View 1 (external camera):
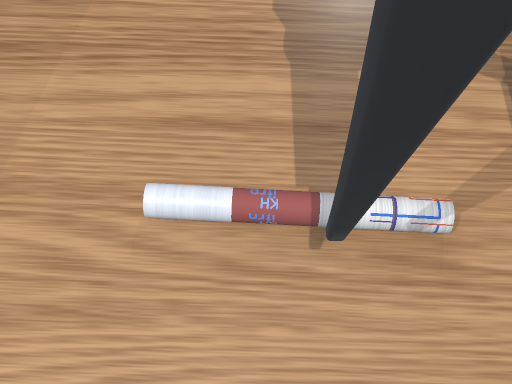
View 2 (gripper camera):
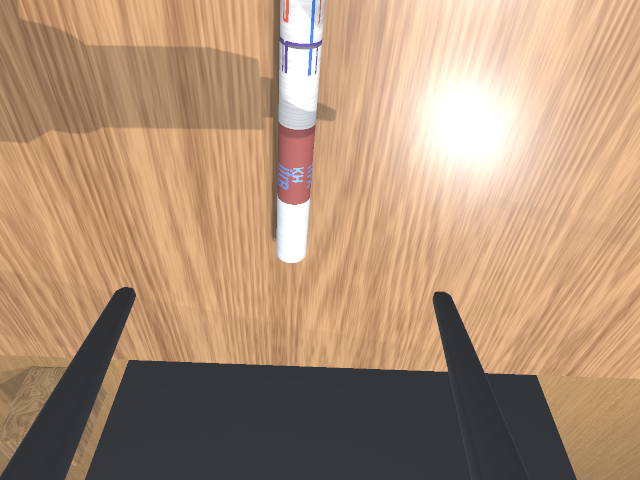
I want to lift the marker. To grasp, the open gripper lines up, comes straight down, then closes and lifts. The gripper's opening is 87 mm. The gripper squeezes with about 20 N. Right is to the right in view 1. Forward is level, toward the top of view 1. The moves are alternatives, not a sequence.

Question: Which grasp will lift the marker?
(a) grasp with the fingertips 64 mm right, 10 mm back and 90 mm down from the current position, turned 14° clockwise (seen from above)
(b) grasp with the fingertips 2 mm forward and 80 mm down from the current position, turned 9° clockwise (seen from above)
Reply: (a)
